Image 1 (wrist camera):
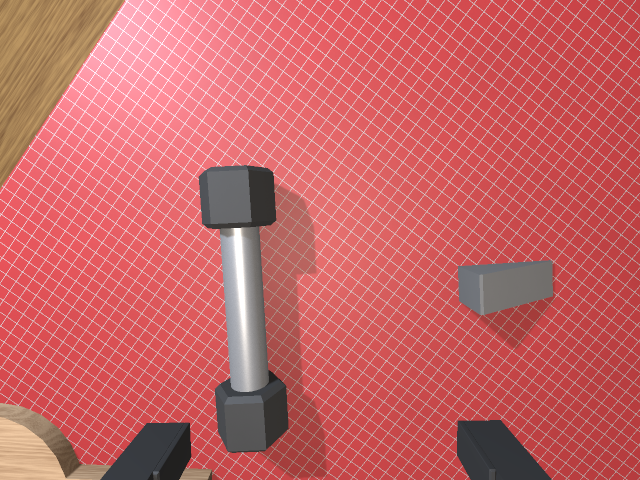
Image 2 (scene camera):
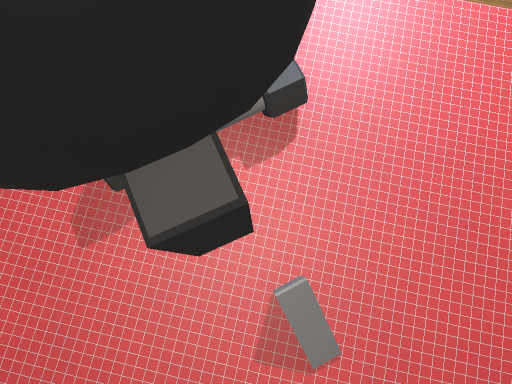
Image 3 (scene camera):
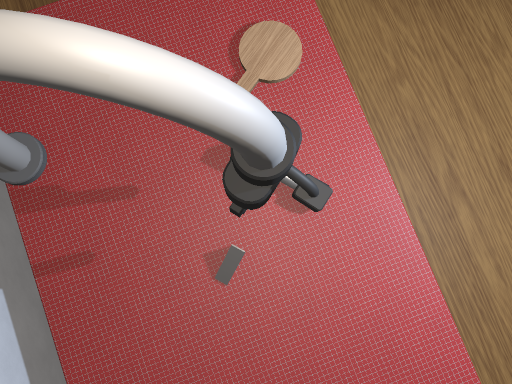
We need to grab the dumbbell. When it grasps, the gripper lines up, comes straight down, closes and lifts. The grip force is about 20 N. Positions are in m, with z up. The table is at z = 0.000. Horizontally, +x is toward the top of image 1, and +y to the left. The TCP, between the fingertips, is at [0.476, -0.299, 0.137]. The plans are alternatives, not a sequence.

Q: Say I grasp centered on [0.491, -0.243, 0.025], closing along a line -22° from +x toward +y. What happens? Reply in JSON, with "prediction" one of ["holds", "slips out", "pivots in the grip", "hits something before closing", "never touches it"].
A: {"prediction": "hits something before closing"}

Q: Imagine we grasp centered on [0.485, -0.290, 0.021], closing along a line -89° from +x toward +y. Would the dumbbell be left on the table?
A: Yes

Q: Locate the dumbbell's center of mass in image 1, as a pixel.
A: [244, 306]
